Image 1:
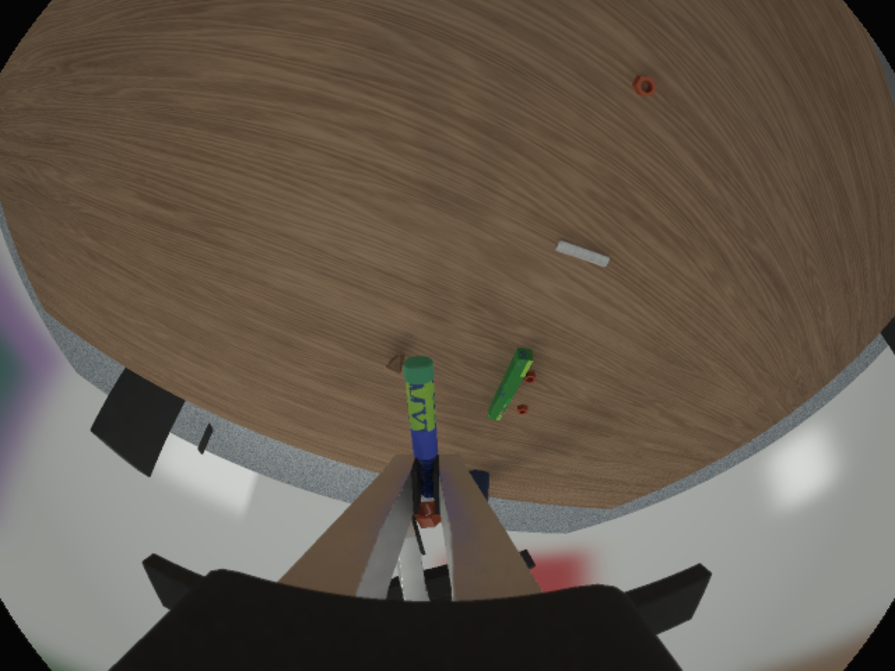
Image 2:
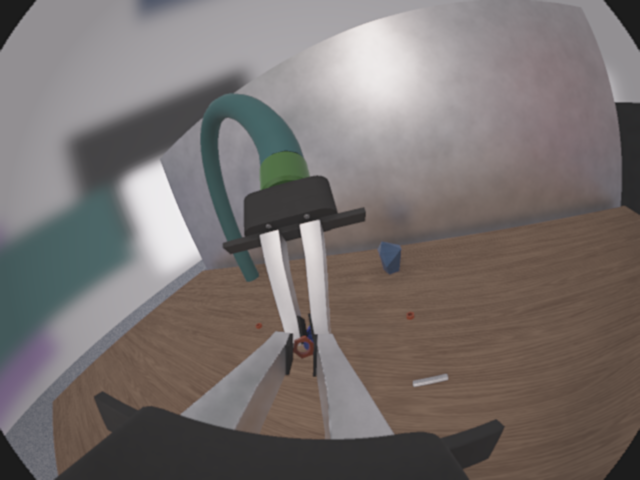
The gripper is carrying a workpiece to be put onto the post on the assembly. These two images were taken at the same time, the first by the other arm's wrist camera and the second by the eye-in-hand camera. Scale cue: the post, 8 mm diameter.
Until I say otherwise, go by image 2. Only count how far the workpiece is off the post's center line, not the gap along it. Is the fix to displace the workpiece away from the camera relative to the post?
Yes
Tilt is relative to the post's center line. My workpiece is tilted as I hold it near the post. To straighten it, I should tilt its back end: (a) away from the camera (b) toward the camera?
a
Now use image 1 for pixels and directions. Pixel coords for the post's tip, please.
(429, 493)
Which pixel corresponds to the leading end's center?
(425, 509)
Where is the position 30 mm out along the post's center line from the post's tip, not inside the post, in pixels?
(433, 528)
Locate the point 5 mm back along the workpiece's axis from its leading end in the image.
(429, 516)
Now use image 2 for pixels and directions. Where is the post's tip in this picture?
(309, 345)
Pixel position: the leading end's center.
(302, 346)
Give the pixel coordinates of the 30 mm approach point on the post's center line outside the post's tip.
(303, 362)
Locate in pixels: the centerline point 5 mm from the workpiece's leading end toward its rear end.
(303, 347)
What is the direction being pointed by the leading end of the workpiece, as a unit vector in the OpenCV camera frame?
[-0.16, 0.28, 0.95]
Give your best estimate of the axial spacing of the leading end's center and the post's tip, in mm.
9 mm
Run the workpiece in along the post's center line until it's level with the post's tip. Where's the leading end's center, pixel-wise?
(304, 342)
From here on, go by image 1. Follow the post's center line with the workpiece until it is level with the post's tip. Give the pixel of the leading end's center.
(424, 498)
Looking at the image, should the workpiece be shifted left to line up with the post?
No
